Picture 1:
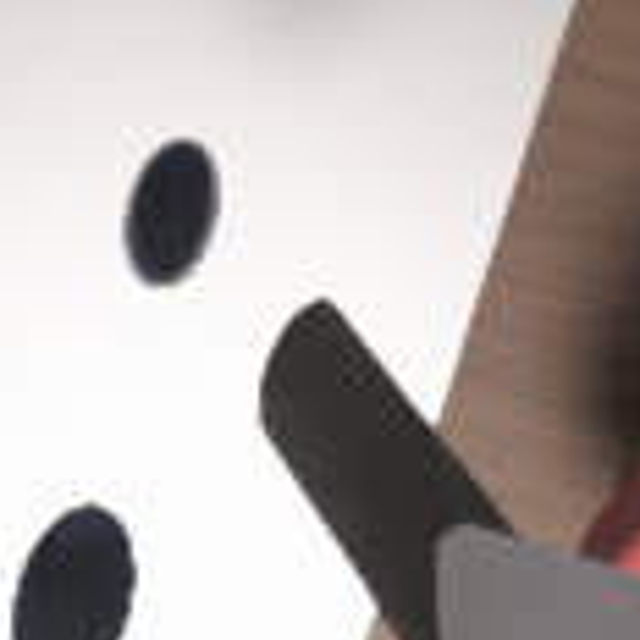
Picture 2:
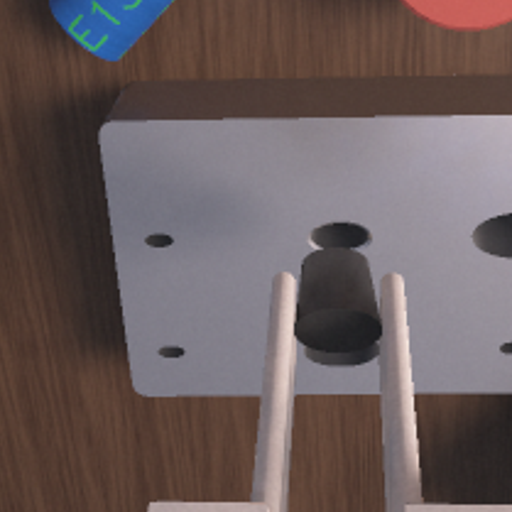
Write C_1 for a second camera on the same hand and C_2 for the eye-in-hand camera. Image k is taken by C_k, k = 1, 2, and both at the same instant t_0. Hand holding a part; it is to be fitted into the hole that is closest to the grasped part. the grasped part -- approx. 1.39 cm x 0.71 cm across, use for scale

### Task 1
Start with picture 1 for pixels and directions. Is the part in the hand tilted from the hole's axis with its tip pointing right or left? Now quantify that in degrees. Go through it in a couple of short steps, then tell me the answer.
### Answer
Tip at (301, 373)
20 mm back along its center line: (390, 496)
If it were straight, that would be at (312, 481)
The difference has a component of 77.6 px right
At about 13.33 px/mm, that's 77.6 / 13.33 = 5.8 mm
Its rear end leans asin(5.8 / 20) = 17° that way, so its tip points left
=> 17° left

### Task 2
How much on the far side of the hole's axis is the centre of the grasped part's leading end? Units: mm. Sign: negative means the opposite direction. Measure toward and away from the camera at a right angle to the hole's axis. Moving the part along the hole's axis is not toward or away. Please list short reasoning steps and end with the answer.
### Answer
Picture 1: tip at (301, 373), hole at (171, 215)
Picture 2: tip at (335, 264), hole at (339, 238)
Let g be the gap along the axis, d the offset away from picture 1's camera, and s the offset to the right in picture 1
s ≈ 10.9 mm
In picture 1 it looks 12.4 mm out along the axis: 0.33 g + 0.94 d - 0.07 s = 12.4
In picture 2 it looks 5.4 mm out along the axis: 0.46 g - 0.26 d - 0.85 s = 5.4
Solving: g = 33.2 mm, d = 2.3 mm
=> 2.3

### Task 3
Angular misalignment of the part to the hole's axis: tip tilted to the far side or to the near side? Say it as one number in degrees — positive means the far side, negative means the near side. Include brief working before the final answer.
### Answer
Tip at (301, 373)
20 mm back along its center line: (390, 496)
If it were straight, that would be at (312, 481)
The difference has a component of 24.2 px to the far side
At about 11.92 px/mm, that's 24.2 / 11.92 = 2.0 mm
Its rear end leans asin(2.0 / 20) = 6° that way, so its tip points to the near side
=> -6

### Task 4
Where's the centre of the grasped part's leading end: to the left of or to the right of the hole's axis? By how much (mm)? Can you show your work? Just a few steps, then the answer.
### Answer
Tip at (301, 373), hole at (171, 215)
Gap along the axis ≈ 33.0 mm
Pushed straight in, it lands at (286, 235)
Its miss has a component of 113.8 px right
Scale that way ≈ 10.48 px/mm
Offset = 113.8 / 10.48 = 10.9 mm
=> 10.9 mm right

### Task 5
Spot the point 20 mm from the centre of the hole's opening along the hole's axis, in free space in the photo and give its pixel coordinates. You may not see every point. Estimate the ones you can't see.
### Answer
(169, 292)

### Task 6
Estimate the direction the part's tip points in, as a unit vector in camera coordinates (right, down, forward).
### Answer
[-0.38, -0.54, 0.75]

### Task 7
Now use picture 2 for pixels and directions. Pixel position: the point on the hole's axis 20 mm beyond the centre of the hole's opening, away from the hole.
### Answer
(340, 279)

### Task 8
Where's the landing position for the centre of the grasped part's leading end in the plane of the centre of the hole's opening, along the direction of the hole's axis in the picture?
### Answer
(335, 196)

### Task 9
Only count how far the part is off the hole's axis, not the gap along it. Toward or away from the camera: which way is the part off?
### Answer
Toward the camera

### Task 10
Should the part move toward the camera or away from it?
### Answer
away
